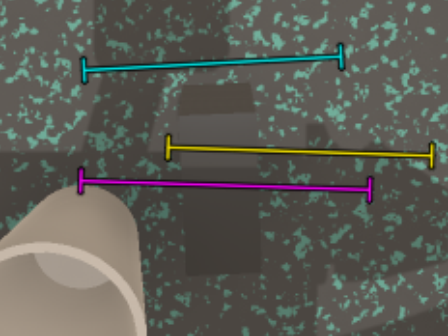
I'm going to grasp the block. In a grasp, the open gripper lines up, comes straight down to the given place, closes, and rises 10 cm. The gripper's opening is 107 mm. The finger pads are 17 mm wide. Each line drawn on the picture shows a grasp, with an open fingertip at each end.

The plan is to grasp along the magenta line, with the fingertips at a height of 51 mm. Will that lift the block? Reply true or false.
false
